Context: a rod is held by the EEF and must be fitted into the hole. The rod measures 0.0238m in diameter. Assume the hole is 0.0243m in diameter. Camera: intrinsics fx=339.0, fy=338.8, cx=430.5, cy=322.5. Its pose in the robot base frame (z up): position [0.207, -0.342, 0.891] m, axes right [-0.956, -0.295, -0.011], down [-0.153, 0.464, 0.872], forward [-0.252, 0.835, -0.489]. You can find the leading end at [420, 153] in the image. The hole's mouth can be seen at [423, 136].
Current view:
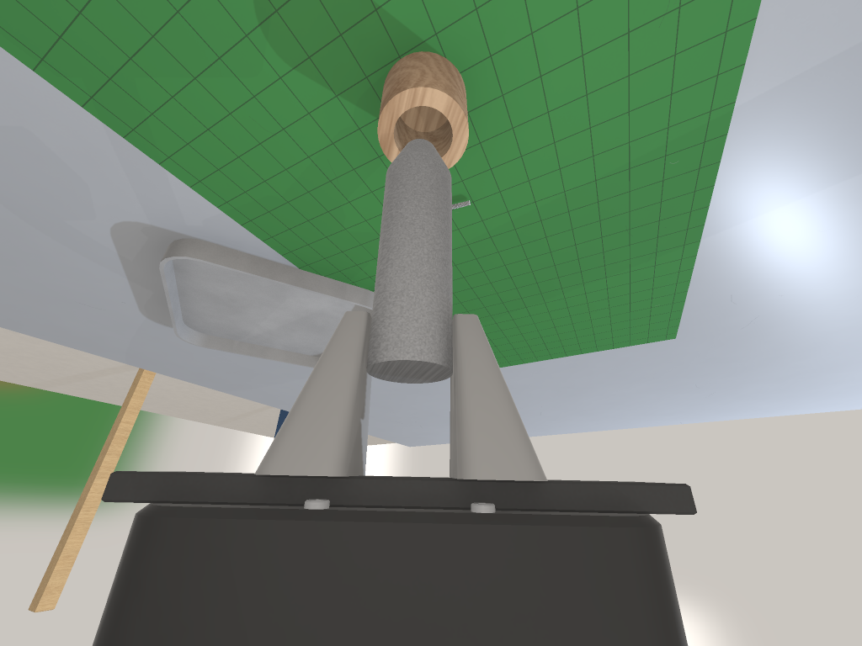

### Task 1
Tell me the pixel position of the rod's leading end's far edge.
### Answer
[419, 166]

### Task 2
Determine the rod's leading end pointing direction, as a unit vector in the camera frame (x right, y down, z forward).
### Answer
[0.02, -0.91, 0.41]

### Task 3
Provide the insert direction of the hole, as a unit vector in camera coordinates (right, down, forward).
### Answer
[0.01, -0.87, 0.49]

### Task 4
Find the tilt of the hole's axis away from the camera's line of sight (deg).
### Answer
32 degrees

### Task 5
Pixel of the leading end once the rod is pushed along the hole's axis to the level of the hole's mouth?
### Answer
[421, 128]

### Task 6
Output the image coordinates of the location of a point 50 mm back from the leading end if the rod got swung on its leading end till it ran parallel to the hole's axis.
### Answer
[415, 255]

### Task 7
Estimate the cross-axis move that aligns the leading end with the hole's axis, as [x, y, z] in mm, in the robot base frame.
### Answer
[-1.8, 3.2, 0.0]

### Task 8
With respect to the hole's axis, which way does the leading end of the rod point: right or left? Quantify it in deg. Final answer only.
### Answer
0 degrees

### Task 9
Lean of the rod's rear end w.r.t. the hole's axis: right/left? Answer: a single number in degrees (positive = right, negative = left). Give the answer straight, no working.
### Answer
0

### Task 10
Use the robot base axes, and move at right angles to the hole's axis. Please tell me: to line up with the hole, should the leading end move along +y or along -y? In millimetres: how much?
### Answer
+y, 3.2 mm

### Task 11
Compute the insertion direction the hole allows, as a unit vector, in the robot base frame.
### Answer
[0.00, 0.00, -1.00]

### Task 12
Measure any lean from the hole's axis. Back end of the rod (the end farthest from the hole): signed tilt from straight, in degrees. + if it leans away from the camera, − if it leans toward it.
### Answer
5°

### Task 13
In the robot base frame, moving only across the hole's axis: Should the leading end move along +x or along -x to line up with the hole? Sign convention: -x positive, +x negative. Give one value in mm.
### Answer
+1.8

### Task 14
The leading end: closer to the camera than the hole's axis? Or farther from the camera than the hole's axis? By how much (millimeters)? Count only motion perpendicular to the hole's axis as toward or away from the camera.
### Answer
closer, 3.5 mm

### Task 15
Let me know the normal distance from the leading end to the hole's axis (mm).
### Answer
3.7 mm
